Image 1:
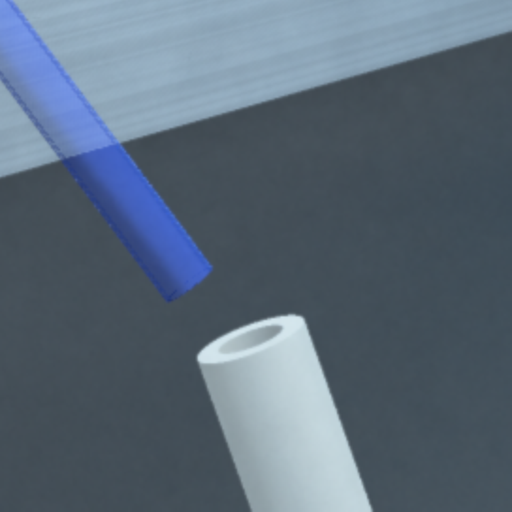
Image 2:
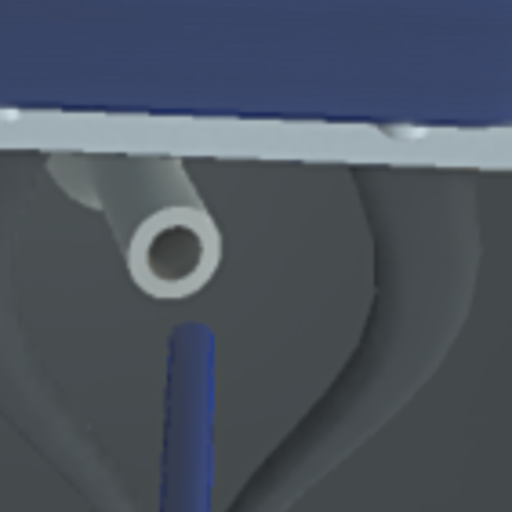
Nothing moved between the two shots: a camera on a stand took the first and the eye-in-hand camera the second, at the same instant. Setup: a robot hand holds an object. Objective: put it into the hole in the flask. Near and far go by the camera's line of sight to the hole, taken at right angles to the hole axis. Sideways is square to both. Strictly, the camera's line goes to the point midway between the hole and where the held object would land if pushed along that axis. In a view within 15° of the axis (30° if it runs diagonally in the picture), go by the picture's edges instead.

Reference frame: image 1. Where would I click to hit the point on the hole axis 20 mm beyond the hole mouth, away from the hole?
(205, 213)
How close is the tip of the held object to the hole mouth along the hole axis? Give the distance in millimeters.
13 mm
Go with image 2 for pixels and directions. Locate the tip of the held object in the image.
(191, 341)
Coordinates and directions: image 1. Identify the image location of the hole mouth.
(250, 339)
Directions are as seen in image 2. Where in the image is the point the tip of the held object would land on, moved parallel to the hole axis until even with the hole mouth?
(174, 304)
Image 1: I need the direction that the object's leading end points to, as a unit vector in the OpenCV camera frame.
[0.59, 0.80, 0.03]
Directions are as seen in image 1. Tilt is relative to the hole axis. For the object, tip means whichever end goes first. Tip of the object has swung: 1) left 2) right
2
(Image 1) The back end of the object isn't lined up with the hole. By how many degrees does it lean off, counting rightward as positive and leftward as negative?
-17°
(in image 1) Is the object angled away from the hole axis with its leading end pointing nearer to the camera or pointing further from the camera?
Nearer
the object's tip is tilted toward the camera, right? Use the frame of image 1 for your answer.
yes
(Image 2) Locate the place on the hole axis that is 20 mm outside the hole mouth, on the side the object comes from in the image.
(203, 312)
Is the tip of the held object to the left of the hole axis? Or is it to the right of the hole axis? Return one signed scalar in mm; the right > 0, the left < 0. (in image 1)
-6
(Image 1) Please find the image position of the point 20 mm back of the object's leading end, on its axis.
(106, 173)
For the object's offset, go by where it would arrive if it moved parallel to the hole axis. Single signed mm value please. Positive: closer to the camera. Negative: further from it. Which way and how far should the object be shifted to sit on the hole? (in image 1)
-8
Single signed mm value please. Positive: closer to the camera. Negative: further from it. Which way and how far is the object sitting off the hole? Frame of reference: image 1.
8
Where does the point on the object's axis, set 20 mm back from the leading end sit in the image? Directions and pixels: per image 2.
(188, 418)
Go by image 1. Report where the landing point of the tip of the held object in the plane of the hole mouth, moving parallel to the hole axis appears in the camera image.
(218, 365)
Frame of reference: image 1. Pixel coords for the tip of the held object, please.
(189, 284)
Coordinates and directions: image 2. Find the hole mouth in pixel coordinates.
(174, 254)
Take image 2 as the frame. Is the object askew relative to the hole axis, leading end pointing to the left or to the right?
Right
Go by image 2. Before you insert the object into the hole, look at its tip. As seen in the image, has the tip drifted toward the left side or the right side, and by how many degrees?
The right side, 17 degrees
